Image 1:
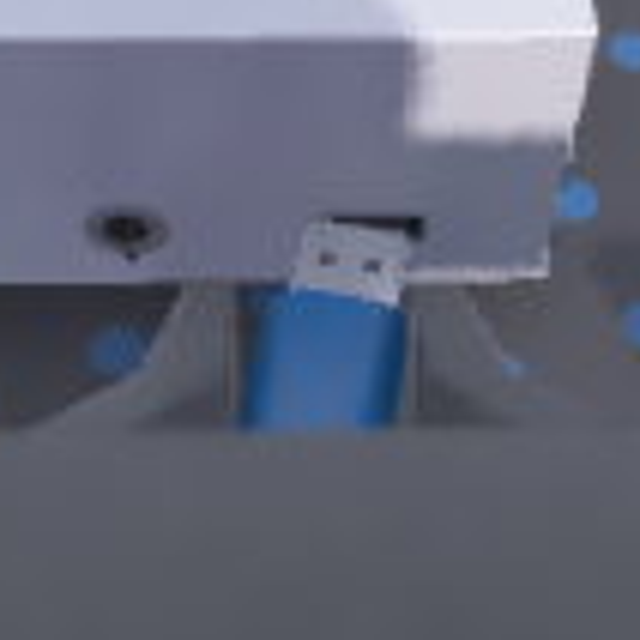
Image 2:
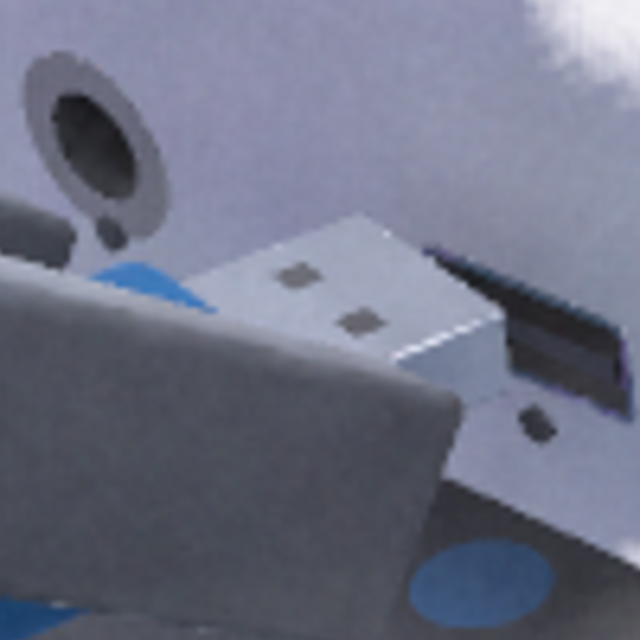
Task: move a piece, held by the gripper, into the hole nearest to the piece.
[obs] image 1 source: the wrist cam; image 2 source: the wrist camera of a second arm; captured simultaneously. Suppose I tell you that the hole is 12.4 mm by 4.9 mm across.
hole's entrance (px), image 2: [527, 333]
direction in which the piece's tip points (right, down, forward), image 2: [0.77, -0.37, 0.52]
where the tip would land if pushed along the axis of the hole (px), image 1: [357, 211]
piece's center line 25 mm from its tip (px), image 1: [315, 414]
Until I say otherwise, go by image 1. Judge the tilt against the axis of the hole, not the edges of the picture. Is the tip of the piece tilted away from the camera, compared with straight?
Yes
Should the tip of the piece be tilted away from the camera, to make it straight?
No
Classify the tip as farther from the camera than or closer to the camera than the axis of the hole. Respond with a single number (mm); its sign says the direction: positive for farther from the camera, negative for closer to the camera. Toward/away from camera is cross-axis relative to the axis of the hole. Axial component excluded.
-4
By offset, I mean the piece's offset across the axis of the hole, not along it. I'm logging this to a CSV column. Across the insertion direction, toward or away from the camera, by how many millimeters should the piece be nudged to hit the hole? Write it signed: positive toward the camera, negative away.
-4
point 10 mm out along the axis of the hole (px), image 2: [380, 435]
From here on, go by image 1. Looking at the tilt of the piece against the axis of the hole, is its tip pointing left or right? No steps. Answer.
right
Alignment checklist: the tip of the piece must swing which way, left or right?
left
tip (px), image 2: [436, 299]
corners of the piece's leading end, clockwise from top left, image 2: [362, 208], [507, 309], [513, 393], [370, 290]
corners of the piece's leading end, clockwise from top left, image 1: [308, 217], [408, 233], [407, 257], [309, 241]
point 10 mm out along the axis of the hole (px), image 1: [373, 296]
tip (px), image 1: [358, 237]
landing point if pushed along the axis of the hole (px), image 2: [493, 261]
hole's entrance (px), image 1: [370, 228]
